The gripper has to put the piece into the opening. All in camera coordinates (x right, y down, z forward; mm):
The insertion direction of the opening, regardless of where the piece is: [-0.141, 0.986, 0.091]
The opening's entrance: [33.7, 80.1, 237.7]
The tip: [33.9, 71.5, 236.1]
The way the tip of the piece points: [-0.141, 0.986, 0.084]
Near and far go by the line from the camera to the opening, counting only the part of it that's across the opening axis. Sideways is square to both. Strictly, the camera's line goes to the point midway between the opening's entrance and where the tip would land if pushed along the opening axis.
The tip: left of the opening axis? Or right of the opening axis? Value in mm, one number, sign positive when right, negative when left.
-1

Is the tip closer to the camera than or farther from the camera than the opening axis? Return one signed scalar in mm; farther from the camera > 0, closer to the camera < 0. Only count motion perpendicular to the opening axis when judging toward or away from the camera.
-1

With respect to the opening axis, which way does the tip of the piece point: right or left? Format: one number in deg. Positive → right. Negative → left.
0
